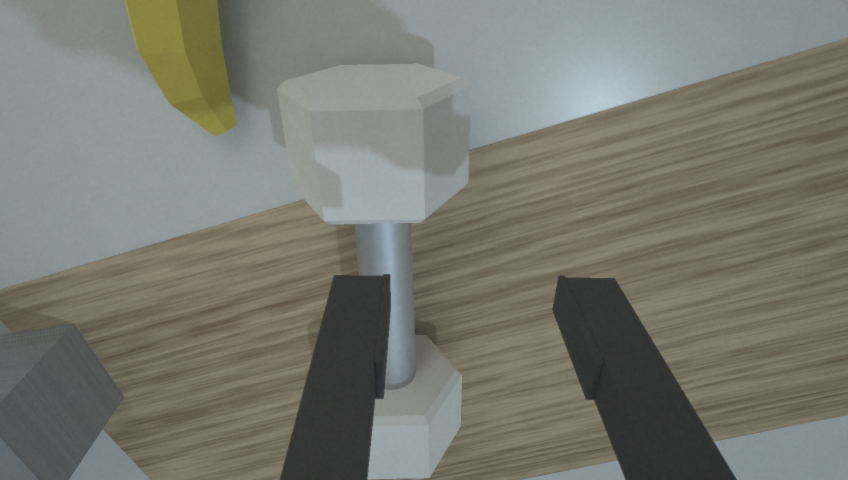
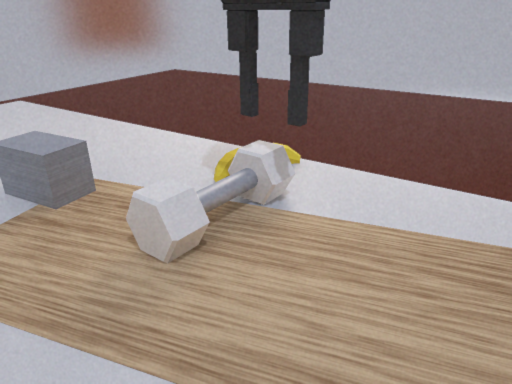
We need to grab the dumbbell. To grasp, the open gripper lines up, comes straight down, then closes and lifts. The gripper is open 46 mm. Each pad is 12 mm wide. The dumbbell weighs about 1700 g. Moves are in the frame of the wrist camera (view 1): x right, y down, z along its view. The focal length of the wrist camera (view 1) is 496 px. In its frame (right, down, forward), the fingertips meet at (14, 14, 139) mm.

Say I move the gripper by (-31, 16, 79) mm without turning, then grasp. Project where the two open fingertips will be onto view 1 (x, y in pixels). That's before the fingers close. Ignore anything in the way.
(331, 308) and (436, 309)

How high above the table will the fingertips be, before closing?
42 mm

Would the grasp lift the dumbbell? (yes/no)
no
